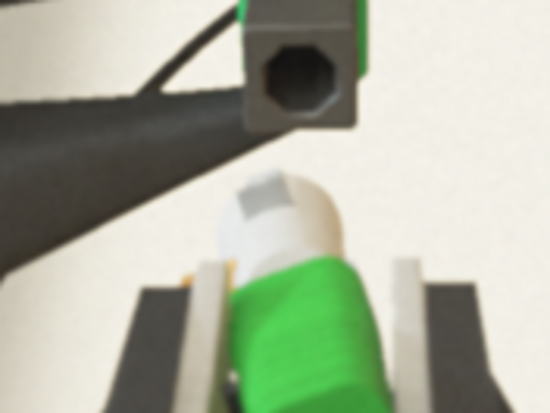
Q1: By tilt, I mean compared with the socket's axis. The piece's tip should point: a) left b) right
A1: b
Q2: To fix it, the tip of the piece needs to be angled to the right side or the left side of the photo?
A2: It needs to be angled to the right side.
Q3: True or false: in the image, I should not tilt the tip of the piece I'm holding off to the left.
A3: True
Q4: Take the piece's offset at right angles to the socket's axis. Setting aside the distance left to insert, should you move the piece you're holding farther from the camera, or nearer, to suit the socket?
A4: Nearer
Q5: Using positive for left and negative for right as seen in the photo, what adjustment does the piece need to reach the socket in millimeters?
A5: -2 mm
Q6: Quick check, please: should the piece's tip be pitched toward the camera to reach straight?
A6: Yes
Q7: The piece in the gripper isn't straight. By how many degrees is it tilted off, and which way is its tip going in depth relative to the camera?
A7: 16°, tip away from the camera
